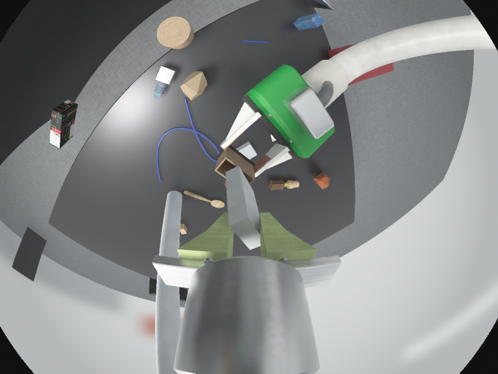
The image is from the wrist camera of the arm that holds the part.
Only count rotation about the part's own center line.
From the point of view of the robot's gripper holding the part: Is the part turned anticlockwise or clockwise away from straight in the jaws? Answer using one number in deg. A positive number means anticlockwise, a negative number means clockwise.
25
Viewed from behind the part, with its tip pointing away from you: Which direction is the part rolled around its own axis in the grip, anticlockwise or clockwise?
anticlockwise
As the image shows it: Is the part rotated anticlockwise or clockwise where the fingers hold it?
anticlockwise
